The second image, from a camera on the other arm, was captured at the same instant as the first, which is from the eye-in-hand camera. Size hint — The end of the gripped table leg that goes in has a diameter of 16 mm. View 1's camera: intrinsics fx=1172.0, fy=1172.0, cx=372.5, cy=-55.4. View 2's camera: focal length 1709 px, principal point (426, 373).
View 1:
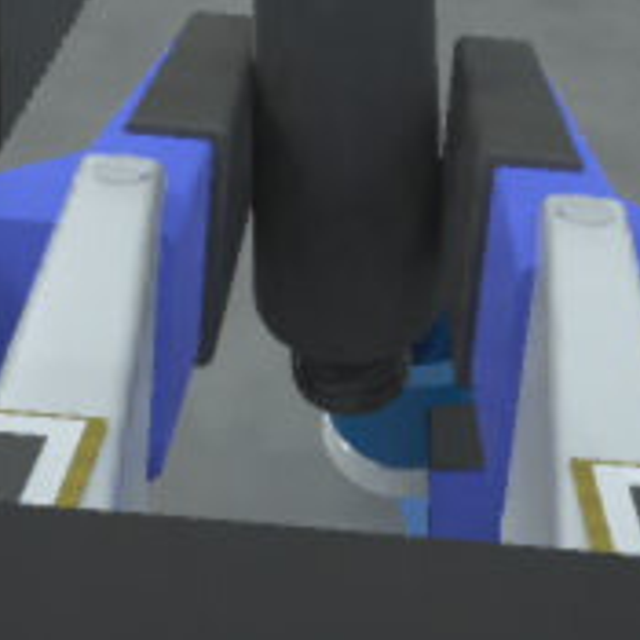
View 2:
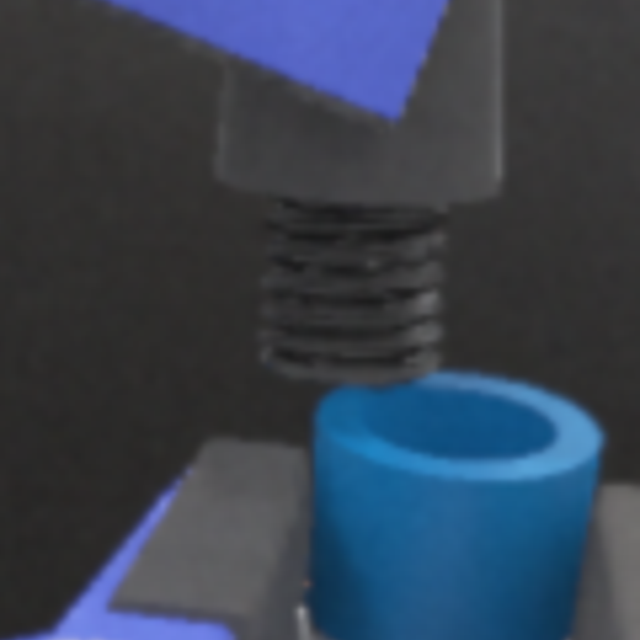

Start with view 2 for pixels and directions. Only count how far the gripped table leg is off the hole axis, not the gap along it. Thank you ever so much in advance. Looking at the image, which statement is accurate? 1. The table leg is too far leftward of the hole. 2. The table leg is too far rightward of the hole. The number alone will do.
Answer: 1
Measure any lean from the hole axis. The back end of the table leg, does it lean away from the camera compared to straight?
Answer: Yes
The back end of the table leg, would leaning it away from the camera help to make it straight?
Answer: No
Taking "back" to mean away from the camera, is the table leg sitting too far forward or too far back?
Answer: too far back
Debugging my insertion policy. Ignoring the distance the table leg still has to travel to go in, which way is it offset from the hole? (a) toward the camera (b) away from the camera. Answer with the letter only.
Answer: b
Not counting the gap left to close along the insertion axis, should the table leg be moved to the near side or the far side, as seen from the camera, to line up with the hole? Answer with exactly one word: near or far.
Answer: near
